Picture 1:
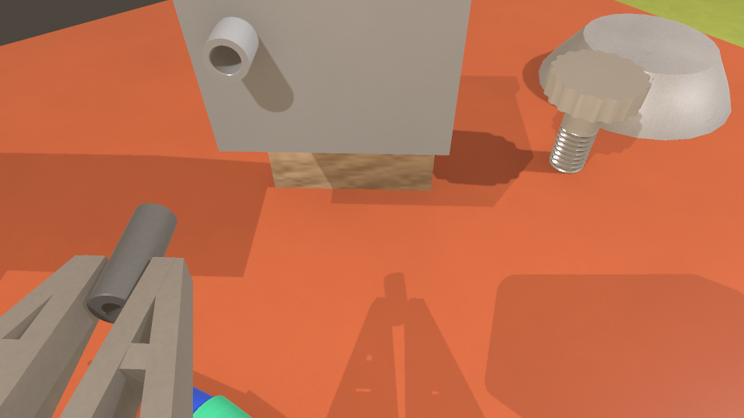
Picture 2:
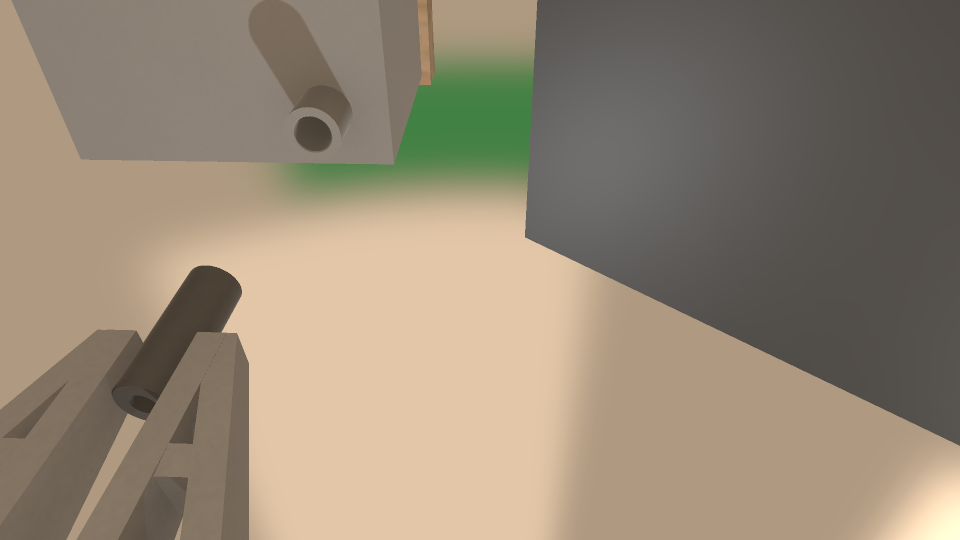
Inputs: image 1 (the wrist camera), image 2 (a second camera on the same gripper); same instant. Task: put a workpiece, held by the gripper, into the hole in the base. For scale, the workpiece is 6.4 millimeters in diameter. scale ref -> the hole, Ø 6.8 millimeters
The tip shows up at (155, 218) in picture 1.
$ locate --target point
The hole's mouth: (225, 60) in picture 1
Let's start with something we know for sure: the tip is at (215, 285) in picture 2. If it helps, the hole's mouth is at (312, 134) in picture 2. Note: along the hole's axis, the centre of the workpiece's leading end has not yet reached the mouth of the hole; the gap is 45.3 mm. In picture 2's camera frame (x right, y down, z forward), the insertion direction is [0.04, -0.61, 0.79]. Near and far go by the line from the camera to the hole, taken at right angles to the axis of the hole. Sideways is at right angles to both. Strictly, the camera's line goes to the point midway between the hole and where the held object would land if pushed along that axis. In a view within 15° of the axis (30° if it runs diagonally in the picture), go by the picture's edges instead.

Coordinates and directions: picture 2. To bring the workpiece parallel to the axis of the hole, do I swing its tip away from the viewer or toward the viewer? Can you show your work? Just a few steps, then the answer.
If it were straight, the workpiece would be seen about 45° from end-on
It's seen about 51° from end-on
Its tail end leans 51 - 45 = 6° away from the viewer, so its tip points toward the viewer
=> away
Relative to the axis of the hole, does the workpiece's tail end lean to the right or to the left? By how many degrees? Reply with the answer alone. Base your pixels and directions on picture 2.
0 deg
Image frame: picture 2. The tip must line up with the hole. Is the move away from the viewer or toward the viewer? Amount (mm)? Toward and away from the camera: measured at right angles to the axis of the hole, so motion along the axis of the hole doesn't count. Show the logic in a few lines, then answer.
Picture 2: tip at (215, 285), hole at (312, 134)
Picture 1: tip at (155, 218), hole at (225, 60)
Let g be the gap along the axis, d the offset away from picture 2's camera, and s the offset to the right in picture 2
s ≈ -0.9 mm
In picture 2 it looks 21.5 mm out along the axis: 0.5 g + 0.87 d + 0.01 s = 21.5
In picture 1 it looks 26.4 mm out along the axis: 0.56 g - 0.83 d - 0.03 s = 26.4
Solving: g = 45.2 mm, d = -1.3 mm
=> 1.3 mm away
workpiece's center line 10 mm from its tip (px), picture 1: (133, 267)
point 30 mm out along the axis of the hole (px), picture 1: (183, 148)
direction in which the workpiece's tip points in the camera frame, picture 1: [-0.02, -0.67, 0.75]
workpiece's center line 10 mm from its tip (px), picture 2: (177, 348)
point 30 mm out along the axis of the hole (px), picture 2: (258, 226)
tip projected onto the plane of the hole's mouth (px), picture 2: (310, 126)
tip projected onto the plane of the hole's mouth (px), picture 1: (227, 67)
